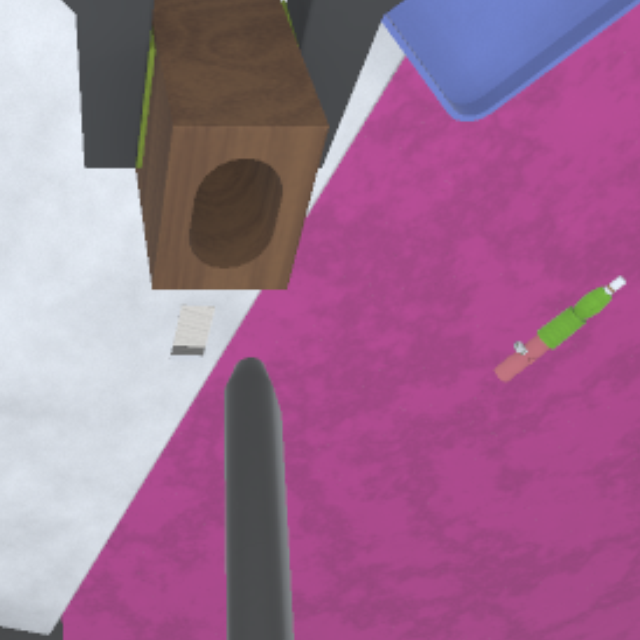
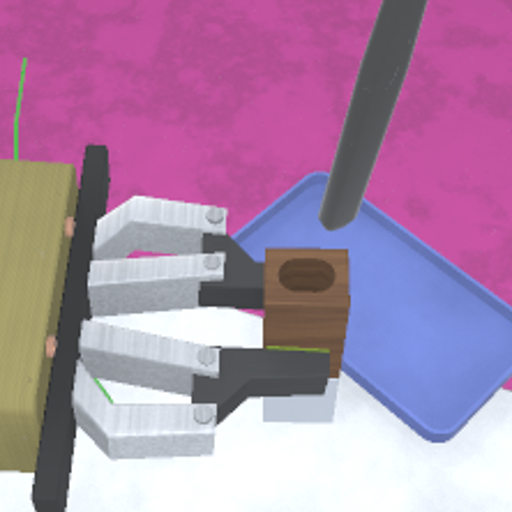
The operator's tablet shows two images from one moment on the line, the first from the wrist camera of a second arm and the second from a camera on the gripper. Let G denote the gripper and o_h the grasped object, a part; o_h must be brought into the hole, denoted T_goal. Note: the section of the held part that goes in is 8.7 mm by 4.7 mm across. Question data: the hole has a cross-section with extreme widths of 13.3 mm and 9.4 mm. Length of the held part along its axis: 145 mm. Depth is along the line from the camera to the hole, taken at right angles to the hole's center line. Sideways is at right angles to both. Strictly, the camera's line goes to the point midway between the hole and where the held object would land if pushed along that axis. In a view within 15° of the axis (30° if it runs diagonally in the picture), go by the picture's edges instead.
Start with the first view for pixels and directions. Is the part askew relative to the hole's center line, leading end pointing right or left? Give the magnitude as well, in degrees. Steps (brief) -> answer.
Leading end at [252, 375]
30 mm back along its center line: [261, 637]
If it were straight, that would be at [306, 620]
The difference has a component of 48.5 px left
At about 12.44 px/mm, that's 48.5 / 12.44 = 3.9 mm
Its rear end leans asin(3.9 / 30) = 7° that way, so its leading end points right
=> right, 7 deg

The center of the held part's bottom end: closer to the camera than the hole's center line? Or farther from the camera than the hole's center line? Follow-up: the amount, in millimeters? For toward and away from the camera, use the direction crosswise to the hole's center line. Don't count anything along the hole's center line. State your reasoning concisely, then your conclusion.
The first view: leading end at [252, 375], hole at [234, 216]
The second view: leading end at [334, 223], hole at [306, 275]
Let g be the gap along the axis, d the offset away from the first view's camera, and s the offset to the right in the first view
s ≈ -1.9 mm
In the first view it looks 15.3 mm out along the axis: 0.56 g + 0.83 d + 0.01 s = 15.3
In the second view it looks 5.2 mm across the axis (right is positive): 0.91 d - 0.41 s = 5.2
Solving: g = 20.2 mm, d = 4.9 mm
=> farther, 4.9 mm

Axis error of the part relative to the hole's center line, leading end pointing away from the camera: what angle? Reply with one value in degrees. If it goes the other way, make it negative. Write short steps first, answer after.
If it were straight, the part would be seen about 43° from end-on
It's seen about 46° from end-on
Its rear end leans 46 - 43 = 3° farther from the camera, so its leading end points closer to the camera
=> -3

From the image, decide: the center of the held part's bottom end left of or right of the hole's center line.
left

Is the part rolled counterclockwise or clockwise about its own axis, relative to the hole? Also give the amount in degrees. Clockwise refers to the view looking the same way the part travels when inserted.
counterclockwise, 23 deg
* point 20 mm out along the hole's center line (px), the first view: [263, 333]
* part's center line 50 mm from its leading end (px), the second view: [382, 72]
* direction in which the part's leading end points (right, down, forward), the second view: [-0.09, 0.43, 0.90]
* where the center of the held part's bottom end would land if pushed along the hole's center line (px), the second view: [329, 275]
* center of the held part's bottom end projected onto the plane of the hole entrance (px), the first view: [225, 257]
